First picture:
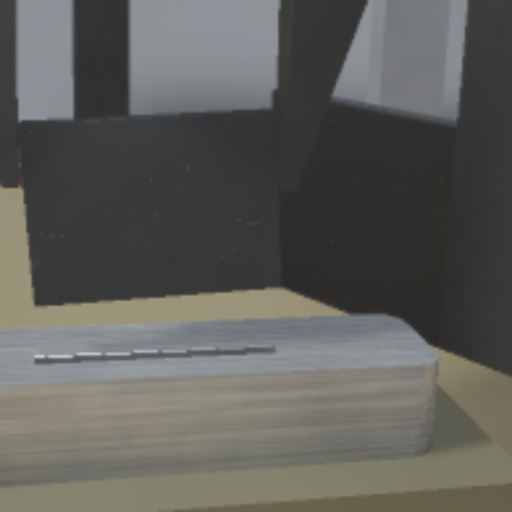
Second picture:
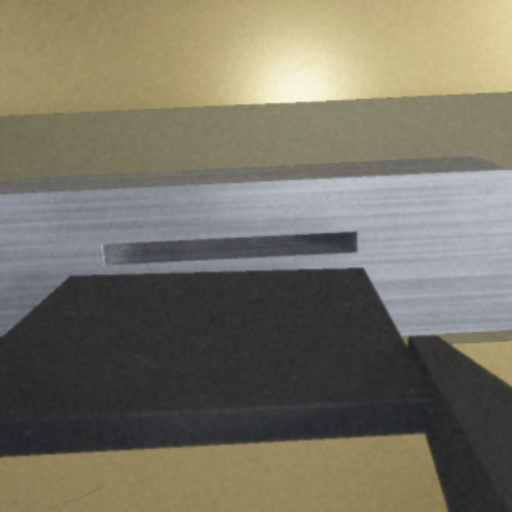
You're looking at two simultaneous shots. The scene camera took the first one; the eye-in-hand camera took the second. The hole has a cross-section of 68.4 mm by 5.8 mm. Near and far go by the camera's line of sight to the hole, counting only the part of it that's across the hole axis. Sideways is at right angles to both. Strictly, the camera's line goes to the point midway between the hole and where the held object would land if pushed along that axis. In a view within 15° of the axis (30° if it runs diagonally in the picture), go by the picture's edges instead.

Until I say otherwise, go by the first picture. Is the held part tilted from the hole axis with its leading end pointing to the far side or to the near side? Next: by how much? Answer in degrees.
0°
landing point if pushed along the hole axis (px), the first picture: [158, 351]
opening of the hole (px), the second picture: [230, 248]
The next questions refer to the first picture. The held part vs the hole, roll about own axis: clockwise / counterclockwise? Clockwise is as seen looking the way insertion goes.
clockwise
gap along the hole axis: 16.9 mm
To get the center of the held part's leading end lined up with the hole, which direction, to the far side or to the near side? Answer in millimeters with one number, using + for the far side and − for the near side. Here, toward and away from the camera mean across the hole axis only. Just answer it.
-2.4
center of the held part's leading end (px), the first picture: [158, 294]
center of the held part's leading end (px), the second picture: [220, 281]
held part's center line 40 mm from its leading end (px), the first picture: [150, 152]
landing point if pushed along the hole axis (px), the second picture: [231, 257]
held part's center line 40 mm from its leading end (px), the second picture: [193, 385]
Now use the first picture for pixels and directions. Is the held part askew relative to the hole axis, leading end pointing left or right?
right
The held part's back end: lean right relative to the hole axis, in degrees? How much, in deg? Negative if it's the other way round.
-3
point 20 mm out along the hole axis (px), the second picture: [217, 276]
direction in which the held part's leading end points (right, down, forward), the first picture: [0.02, 0.94, 0.33]
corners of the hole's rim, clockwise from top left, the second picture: [102, 244], [356, 232], [357, 252], [104, 265]
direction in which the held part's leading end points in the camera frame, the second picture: [-0.08, -0.15, 0.99]
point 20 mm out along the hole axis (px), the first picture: [160, 286]
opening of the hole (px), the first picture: [159, 354]
